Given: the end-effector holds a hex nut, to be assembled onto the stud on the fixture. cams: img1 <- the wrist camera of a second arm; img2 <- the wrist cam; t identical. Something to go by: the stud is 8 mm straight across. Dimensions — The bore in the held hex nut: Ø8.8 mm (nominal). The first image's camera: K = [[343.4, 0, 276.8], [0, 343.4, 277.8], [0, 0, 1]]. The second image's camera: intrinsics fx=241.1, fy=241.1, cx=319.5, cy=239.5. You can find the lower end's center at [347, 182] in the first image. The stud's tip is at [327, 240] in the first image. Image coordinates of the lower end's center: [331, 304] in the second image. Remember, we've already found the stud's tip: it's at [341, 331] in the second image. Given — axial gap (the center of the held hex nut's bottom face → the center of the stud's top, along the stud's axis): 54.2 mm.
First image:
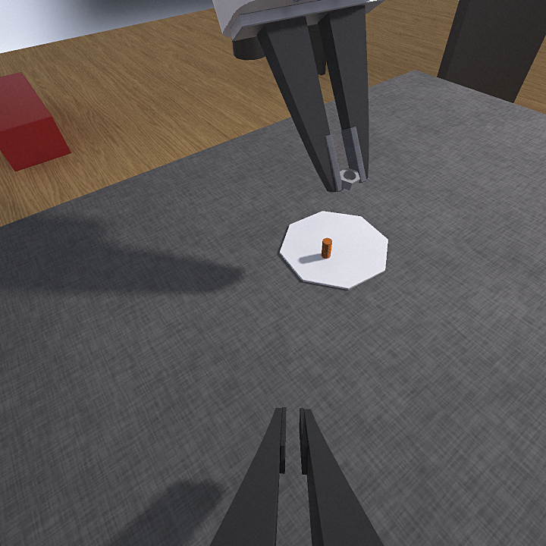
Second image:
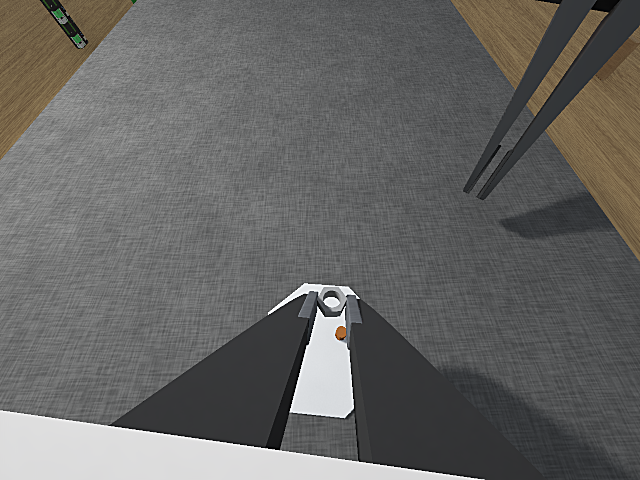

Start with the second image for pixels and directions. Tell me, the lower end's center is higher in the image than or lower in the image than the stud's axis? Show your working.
Lower end at [331, 304], stud at [341, 331]
Gap along the axis ≈ 54.2 mm
Pushed straight on, it lands at [330, 323]
Its miss has a component of 8.0 px up in the image
Scale that way ≈ 1.51 px/mm
Offset = 8.0 / 1.51 = 5.3 mm
So: higher

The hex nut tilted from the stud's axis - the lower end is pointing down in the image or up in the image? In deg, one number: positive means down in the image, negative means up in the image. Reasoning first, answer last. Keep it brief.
Lower end at [331, 304]
10 mm back along its center line: [332, 295]
If it were straight, that would be at [331, 299]
The difference has a component of 4.0 px up in the image
At about 2.11 px/mm, that's 4.0 / 2.11 = 1.9 mm
Its upper end leans asin(1.9 / 10) = 11° that way, so its lower end points down in the image
So: 11
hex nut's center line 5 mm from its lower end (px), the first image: [348, 177]
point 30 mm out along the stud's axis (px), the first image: [330, 211]
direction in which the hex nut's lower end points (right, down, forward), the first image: [-0.05, 0.50, 0.86]
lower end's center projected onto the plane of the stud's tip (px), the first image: [339, 240]

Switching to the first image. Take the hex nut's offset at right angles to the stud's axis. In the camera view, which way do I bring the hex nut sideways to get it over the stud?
To the left
